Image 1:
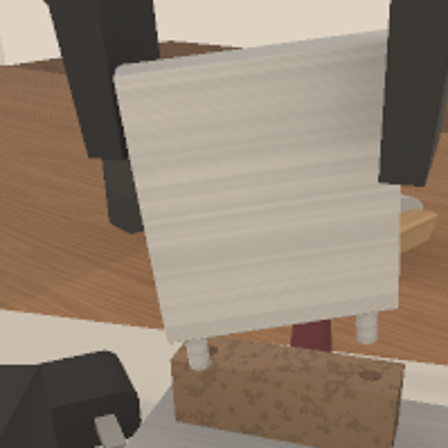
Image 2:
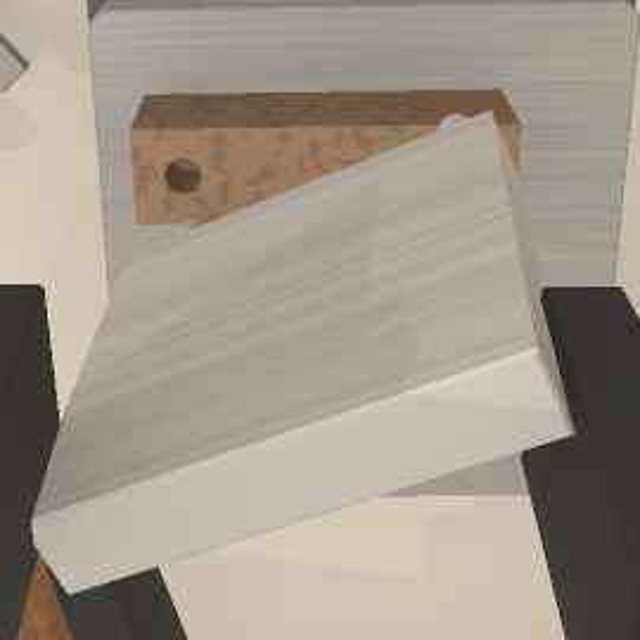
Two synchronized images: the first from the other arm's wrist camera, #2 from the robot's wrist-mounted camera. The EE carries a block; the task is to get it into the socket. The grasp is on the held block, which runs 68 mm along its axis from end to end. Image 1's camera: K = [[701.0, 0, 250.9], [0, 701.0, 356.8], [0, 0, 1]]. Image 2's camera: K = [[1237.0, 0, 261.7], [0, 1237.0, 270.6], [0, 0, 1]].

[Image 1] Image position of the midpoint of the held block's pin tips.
[284, 353]

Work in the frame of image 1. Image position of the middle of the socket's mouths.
[286, 361]

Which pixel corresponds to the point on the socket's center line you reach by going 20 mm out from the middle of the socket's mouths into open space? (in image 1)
[288, 286]

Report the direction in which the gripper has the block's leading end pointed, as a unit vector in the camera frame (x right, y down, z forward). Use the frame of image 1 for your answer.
[0.10, 0.82, 0.56]

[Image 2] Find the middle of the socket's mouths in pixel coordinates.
[324, 175]

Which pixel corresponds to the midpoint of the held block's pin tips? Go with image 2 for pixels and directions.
[320, 183]

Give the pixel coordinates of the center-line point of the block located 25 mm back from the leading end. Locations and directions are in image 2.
[310, 266]

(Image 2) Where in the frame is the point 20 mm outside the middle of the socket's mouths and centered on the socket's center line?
[328, 226]

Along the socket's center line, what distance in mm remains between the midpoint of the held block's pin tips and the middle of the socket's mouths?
2 mm

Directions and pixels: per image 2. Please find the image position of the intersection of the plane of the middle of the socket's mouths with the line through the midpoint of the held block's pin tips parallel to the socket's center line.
[320, 177]

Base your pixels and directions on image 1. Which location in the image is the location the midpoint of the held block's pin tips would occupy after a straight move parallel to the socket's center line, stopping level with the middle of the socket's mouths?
[283, 361]

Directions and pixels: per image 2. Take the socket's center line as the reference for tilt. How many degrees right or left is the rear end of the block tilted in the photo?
4° left.

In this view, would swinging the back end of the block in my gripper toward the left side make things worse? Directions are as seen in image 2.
Yes

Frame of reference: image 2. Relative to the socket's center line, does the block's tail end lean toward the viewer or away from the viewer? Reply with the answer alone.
Away

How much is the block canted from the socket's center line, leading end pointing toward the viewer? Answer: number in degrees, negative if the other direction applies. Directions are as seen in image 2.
+5

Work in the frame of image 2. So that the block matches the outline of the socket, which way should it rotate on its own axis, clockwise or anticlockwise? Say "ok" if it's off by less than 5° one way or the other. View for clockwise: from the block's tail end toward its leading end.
Clockwise

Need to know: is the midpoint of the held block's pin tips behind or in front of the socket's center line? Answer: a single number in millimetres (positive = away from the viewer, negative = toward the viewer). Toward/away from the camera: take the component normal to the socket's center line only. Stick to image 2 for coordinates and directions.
0

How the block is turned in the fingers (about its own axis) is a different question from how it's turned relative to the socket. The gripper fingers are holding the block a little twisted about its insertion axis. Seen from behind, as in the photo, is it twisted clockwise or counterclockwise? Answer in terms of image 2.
Counterclockwise
